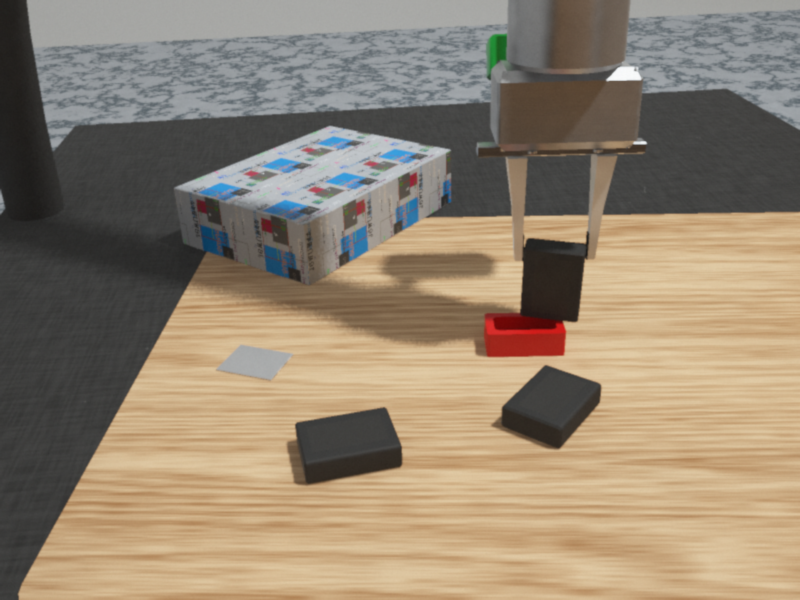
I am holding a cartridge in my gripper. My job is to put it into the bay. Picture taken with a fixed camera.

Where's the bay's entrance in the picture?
(524, 322)
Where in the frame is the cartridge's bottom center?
(549, 314)
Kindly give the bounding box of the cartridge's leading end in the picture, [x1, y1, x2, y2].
[521, 305, 577, 322]
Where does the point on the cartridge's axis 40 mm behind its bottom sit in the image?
(554, 256)
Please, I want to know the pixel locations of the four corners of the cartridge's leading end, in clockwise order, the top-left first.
(523, 305), (577, 311), (576, 322), (521, 316)
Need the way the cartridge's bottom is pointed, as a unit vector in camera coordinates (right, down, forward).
[0.03, 0.83, 0.56]
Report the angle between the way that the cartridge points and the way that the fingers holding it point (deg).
8°
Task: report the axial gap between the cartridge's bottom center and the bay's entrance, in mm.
1.5 mm
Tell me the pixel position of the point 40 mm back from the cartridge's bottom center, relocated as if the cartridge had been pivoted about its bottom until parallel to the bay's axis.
(553, 253)
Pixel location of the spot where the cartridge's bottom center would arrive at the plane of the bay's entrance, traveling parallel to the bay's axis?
(549, 316)
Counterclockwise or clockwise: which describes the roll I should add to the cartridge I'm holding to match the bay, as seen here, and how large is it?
Counterclockwise, 14°.
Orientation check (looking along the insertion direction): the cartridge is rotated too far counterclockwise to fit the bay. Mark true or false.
False
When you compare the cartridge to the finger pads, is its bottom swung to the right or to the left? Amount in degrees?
0°
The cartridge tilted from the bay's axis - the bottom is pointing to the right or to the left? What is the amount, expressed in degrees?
left, 1°
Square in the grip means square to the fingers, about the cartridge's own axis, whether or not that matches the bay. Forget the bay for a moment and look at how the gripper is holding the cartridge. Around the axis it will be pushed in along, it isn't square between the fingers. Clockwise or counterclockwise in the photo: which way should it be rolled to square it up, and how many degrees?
counterclockwise, 14 degrees
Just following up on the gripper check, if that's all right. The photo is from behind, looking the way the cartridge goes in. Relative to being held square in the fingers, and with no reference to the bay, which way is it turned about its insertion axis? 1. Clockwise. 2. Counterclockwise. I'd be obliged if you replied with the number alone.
1
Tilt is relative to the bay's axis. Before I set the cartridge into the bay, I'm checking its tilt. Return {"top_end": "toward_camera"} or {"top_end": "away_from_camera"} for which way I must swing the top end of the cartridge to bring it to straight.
{"top_end": "away_from_camera"}
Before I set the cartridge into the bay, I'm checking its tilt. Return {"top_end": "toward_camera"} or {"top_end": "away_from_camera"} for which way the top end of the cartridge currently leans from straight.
{"top_end": "toward_camera"}
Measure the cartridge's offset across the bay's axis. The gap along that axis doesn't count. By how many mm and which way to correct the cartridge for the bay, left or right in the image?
14.3 mm left
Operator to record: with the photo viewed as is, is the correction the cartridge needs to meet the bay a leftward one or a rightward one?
Leftward
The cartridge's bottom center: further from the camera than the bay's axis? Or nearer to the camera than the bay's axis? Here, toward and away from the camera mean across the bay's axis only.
further
